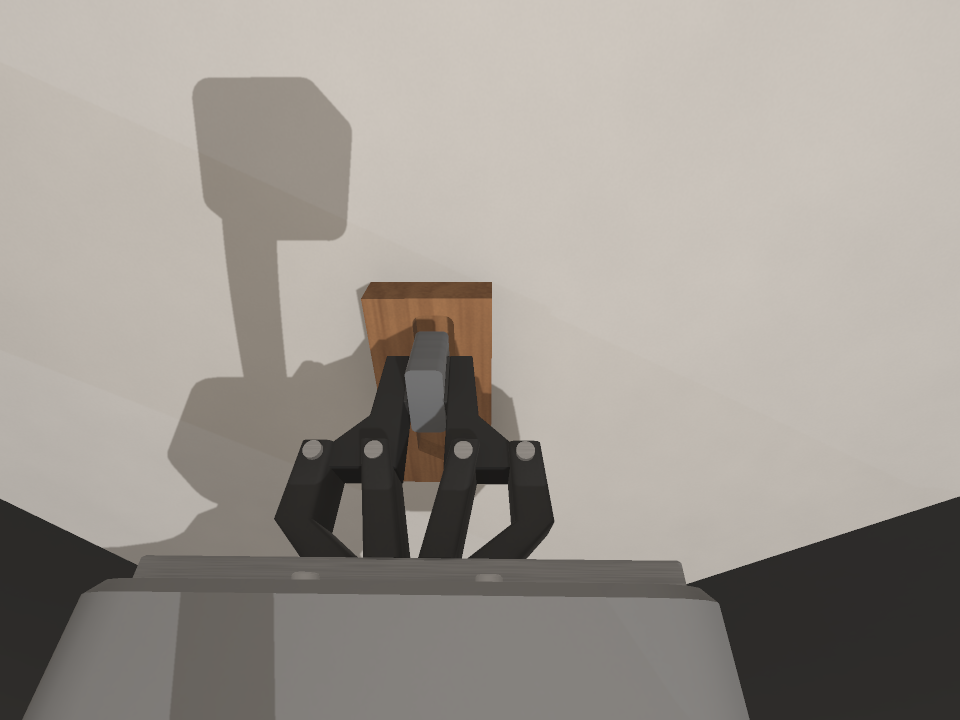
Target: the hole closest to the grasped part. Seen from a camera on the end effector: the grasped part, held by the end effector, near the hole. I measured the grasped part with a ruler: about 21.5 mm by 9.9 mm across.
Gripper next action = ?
It's lined up and straight, so guide it straight in.
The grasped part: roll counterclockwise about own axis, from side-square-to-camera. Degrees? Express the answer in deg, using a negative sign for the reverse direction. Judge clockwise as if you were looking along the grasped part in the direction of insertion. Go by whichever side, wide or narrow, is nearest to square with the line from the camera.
13
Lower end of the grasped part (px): [434, 361]
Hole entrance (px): [435, 349]
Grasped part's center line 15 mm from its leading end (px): [428, 390]
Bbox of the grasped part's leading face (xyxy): [415, 331, 451, 388]
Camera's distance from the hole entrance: 13.9 cm
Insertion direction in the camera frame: [0.02, -0.55, 0.83]
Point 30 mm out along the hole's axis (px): [423, 409]
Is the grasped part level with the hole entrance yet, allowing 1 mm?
No
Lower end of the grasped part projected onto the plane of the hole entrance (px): [436, 349]
